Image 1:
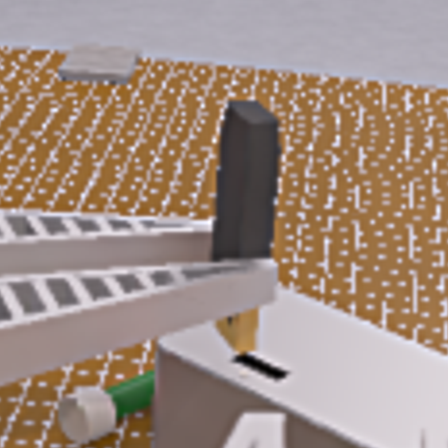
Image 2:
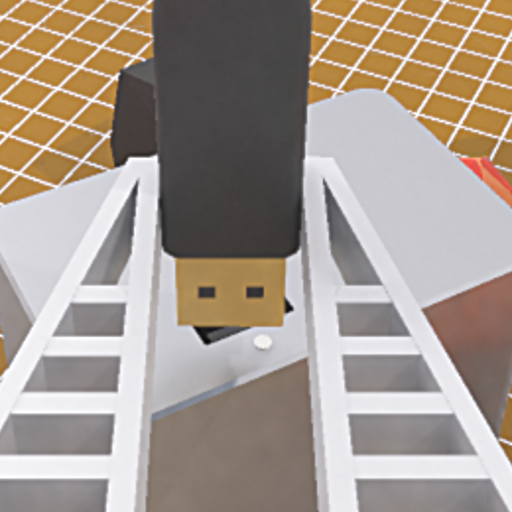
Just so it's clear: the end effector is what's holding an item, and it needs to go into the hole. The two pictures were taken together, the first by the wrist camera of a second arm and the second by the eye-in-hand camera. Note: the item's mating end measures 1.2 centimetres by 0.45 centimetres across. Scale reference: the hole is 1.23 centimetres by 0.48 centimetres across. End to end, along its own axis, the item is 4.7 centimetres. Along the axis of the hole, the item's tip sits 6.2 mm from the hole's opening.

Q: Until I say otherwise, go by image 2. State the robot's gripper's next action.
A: Twist the item 27.9° counterclockwise, as seen from its top. Move the item 1.3 mm right and 5.5 mm away from the camera. Then push it straight in.
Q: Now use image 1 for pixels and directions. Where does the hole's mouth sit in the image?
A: (260, 366)
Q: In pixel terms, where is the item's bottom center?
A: (234, 339)
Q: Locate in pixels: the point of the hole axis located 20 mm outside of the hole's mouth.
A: (268, 276)
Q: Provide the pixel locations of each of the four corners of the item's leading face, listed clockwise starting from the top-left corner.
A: (212, 326), (233, 324), (256, 351), (235, 354)
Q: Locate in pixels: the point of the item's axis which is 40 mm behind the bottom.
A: (249, 148)
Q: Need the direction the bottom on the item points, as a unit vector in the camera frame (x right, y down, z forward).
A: [-0.10, 0.87, 0.48]
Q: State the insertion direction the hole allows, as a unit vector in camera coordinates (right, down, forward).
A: [-0.10, 0.87, 0.48]
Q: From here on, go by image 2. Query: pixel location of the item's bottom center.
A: (230, 312)
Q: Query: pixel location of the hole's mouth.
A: (241, 314)
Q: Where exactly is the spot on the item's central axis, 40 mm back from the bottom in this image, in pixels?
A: (231, 16)
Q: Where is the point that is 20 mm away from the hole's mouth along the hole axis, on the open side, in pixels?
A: (243, 190)
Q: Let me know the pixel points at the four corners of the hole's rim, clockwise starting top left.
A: (187, 319), (275, 284), (295, 310), (205, 346)
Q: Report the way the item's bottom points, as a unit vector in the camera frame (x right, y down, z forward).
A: [0.00, 0.79, 0.62]
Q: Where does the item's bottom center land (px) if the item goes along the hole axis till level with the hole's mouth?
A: (230, 349)
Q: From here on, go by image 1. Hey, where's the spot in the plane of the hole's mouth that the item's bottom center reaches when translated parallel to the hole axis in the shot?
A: (232, 366)
